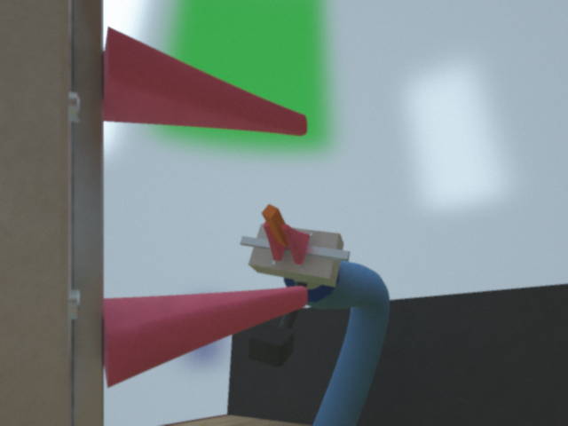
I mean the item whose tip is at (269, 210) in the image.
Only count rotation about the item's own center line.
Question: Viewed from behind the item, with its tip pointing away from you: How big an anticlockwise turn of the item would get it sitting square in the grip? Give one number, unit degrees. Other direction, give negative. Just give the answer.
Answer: -20
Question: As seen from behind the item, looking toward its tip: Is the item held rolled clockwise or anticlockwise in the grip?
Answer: Anticlockwise
